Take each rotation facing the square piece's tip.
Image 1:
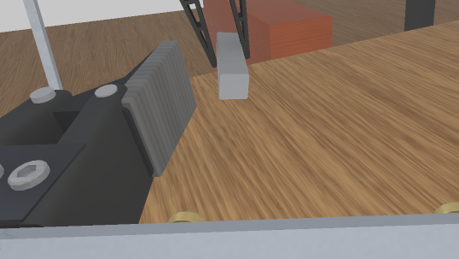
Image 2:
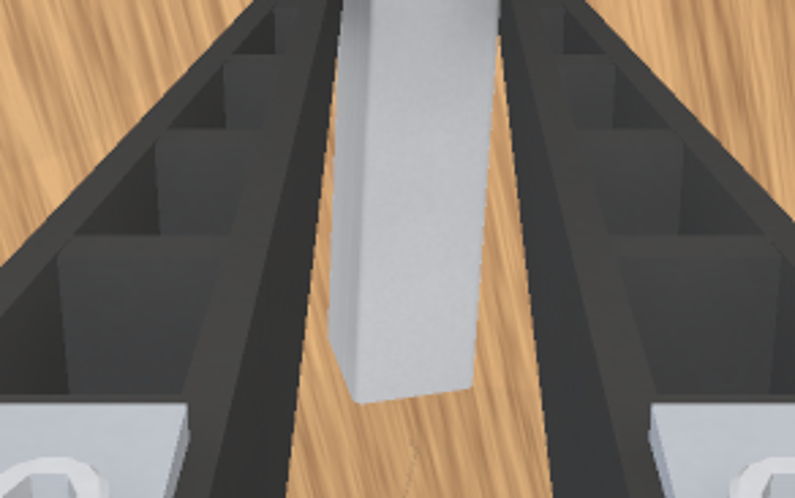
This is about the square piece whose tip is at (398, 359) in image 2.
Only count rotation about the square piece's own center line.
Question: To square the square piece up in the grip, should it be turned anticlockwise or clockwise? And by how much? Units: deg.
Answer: 17° anticlockwise

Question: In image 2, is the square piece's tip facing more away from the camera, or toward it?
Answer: Away

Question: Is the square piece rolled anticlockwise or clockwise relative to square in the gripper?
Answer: Clockwise
